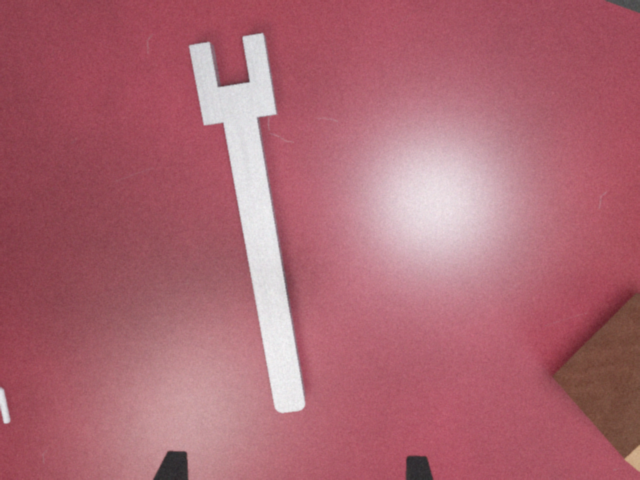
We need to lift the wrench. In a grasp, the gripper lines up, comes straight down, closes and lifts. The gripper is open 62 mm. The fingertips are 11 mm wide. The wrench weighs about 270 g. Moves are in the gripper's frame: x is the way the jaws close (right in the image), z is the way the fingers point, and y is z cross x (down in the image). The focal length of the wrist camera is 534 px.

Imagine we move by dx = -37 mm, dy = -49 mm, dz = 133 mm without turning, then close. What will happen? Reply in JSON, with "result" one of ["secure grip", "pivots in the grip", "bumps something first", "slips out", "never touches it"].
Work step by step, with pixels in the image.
Open fingertips: [182, 220] and [302, 221]
Their height above the table: 5 mm
Way in: clear.
The fingers overlap it by 4 mm from their tips.
Width at the pads: 16 mm
Once gripped, the pads press on it about 5° from head-on.
Weight: about 270 g
Center of mass: [259, 219], 1 mm horizontally from the middle of where it's gripped
The pads can hold that.
Answer: {"result": "secure grip"}
